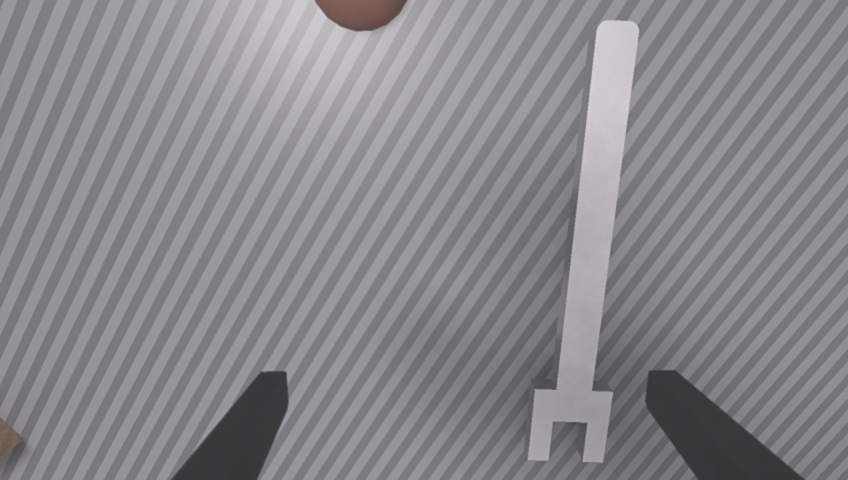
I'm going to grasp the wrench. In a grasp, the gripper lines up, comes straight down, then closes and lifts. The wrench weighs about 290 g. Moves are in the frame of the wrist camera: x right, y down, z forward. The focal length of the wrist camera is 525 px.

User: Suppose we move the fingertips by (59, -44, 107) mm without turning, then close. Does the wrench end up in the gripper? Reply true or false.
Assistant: true

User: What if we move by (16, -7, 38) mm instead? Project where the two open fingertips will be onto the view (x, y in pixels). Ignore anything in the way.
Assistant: (372, 328) and (645, 327)

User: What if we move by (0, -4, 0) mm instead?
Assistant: (287, 368) and (646, 367)

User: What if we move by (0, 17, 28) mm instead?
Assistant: (313, 420) and (604, 419)

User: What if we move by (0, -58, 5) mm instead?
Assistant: (292, 142) and (638, 141)

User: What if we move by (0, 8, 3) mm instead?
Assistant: (291, 418) and (640, 417)

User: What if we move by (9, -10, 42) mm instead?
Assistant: (351, 316) and (618, 316)

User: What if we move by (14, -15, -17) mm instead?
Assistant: (337, 336) and (755, 334)

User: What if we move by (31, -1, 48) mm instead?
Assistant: (423, 342) and (681, 341)
